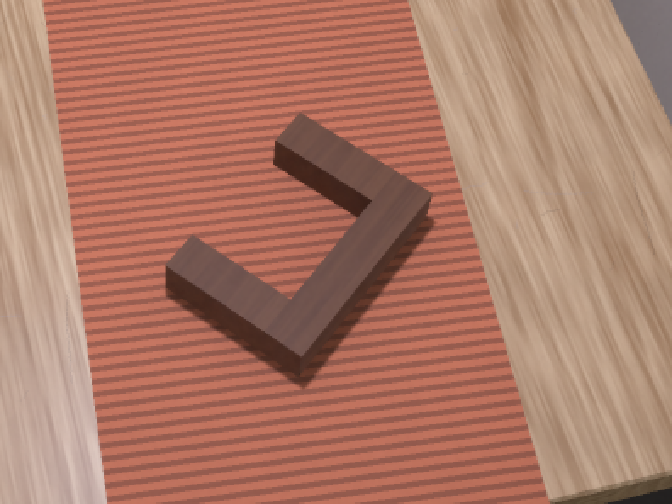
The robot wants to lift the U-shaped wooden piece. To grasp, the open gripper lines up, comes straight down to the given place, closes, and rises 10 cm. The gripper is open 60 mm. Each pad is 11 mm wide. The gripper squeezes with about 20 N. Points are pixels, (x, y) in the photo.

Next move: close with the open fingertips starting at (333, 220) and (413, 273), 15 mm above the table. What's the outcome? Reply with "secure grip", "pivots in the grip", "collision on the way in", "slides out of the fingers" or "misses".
secure grip
